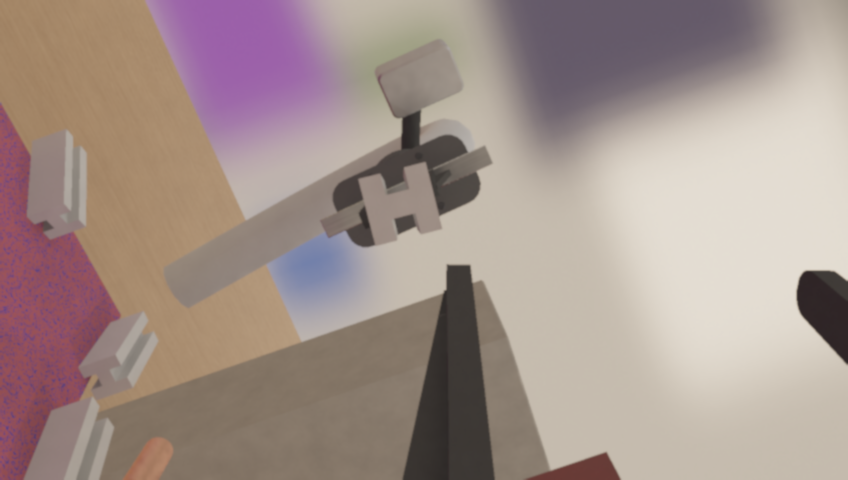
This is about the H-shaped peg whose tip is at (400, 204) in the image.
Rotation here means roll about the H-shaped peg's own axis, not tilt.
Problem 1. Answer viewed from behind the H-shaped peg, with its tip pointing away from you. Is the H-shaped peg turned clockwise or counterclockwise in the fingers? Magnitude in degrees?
10° counterclockwise
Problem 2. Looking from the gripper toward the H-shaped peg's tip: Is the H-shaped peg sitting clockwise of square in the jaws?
no
